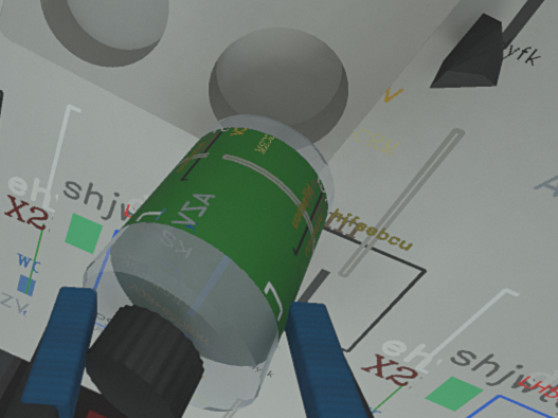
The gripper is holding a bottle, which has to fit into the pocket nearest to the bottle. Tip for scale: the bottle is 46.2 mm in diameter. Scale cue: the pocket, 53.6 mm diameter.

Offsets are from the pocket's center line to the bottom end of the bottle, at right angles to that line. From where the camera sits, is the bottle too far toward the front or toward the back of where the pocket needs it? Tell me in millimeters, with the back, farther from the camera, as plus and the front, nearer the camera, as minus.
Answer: +11.2 mm
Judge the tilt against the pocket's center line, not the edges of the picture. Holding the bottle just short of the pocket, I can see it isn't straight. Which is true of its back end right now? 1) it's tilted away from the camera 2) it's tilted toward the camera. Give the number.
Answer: 1
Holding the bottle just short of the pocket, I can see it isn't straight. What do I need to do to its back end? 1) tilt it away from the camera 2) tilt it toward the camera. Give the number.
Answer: 2
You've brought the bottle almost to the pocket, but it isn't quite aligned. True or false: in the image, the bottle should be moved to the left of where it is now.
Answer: False
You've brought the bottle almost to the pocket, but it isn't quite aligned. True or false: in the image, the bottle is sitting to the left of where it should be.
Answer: True
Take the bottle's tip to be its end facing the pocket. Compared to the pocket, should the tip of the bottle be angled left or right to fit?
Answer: Left.
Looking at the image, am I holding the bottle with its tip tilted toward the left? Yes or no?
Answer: No
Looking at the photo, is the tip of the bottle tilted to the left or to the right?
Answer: To the right.
